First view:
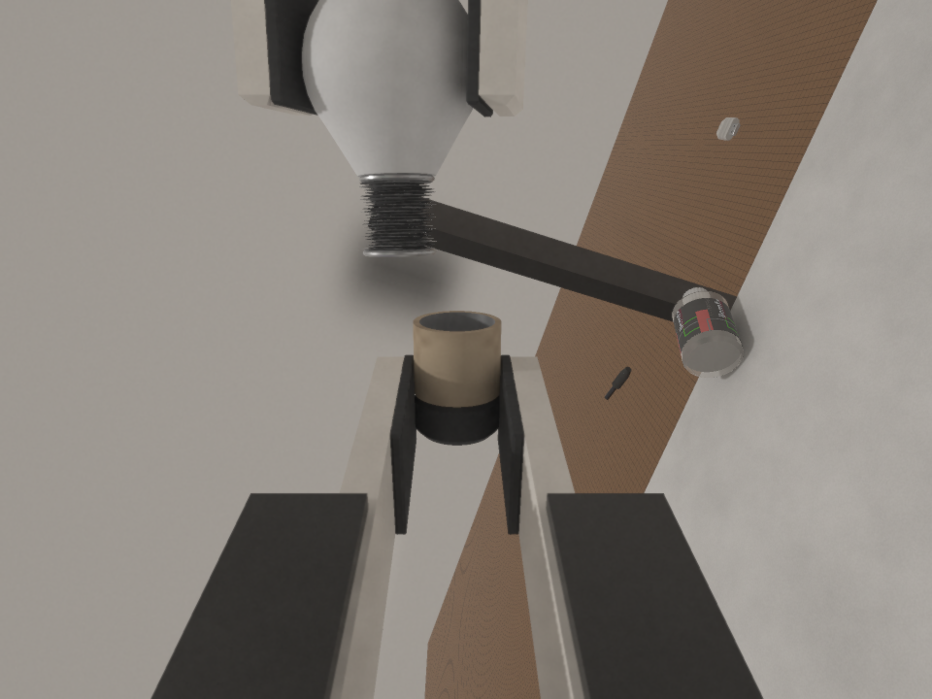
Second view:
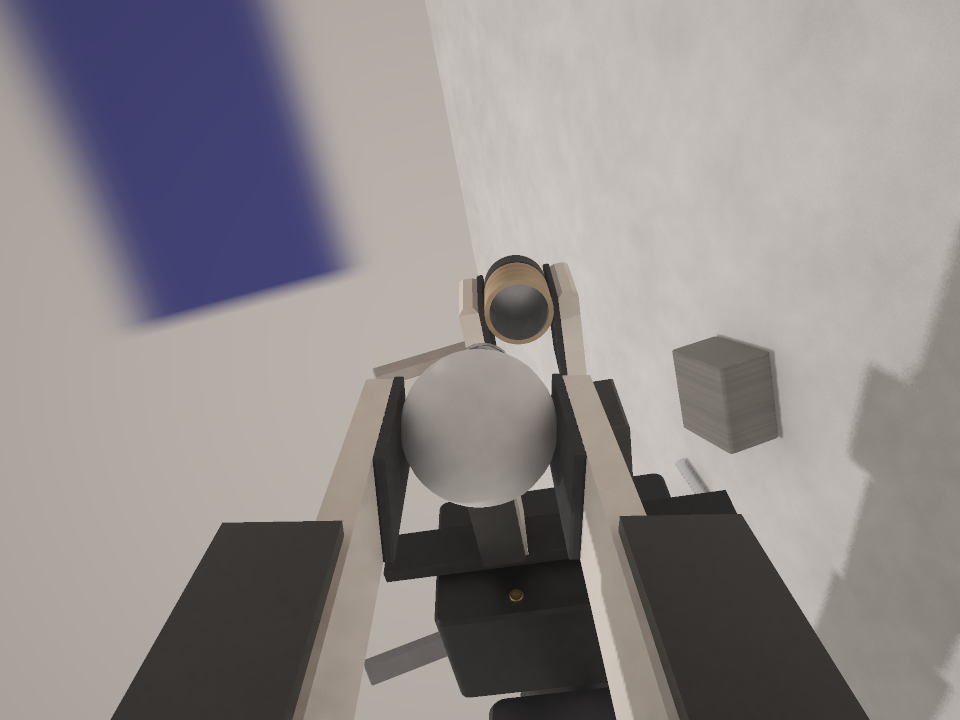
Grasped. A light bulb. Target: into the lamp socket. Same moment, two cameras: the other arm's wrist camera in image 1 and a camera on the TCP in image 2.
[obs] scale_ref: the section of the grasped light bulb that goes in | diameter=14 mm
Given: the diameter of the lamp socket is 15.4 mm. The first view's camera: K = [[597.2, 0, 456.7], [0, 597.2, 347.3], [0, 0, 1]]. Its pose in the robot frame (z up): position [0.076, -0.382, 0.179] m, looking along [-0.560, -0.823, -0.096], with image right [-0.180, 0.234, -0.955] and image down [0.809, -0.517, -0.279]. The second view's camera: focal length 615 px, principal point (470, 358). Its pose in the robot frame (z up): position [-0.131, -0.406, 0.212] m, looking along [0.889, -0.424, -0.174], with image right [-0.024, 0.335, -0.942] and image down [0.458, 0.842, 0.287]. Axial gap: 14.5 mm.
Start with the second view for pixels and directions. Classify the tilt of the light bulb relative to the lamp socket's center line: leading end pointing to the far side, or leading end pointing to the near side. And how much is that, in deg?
5° to the far side
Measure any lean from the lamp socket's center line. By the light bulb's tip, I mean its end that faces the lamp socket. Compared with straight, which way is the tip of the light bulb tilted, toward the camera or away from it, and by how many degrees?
Away from the camera, 5°
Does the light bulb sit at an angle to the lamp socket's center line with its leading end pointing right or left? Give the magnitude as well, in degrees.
2° right
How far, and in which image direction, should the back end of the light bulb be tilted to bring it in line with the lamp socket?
2° to the right
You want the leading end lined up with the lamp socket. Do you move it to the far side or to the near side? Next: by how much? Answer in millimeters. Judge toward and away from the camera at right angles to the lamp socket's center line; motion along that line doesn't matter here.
8 mm to the near side
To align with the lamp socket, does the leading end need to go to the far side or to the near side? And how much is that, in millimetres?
8 mm to the near side
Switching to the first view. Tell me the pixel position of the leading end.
(400, 254)
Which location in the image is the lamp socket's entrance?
(457, 321)
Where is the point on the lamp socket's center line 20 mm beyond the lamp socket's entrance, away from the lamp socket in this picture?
(457, 220)
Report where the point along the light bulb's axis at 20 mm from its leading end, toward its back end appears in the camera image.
(395, 140)
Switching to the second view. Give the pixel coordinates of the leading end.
(484, 368)
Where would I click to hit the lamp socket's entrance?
(519, 312)
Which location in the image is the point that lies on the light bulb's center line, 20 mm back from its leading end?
(481, 402)
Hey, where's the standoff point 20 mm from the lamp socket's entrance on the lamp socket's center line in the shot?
(523, 344)
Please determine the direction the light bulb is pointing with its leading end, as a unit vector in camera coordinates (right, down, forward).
[0.05, -0.35, 0.94]
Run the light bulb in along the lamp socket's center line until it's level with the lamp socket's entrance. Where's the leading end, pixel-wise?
(483, 344)
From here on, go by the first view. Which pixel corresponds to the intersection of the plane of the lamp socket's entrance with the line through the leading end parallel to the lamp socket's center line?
(402, 330)
